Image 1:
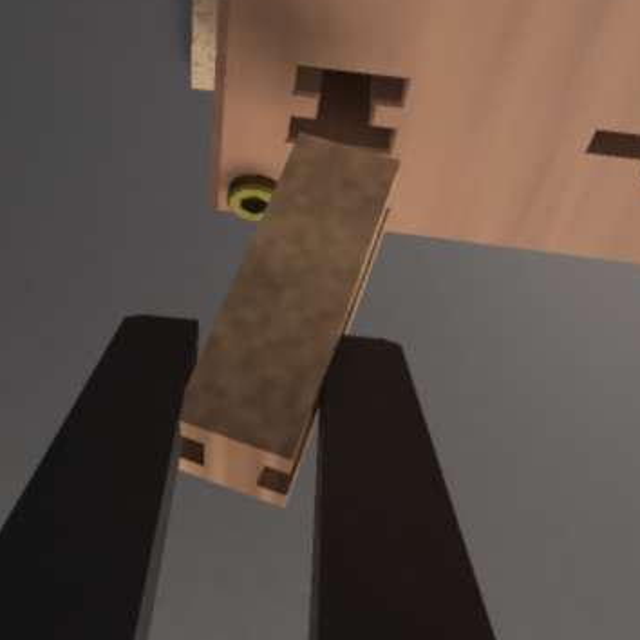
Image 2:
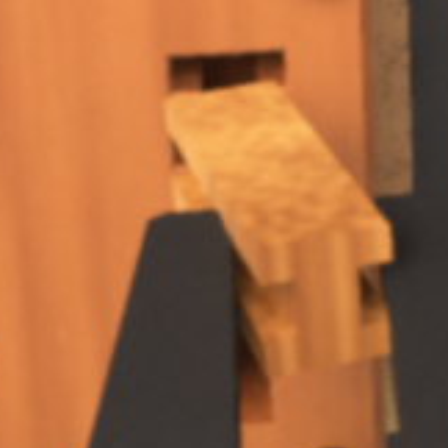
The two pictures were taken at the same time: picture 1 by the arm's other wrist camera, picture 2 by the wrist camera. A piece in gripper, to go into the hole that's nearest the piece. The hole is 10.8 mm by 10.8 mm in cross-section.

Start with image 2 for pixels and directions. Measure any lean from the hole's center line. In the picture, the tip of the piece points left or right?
left

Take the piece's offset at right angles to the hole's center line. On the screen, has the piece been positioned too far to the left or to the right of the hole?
It has been positioned too far to the left.

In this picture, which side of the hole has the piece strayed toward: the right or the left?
It has strayed toward the left.
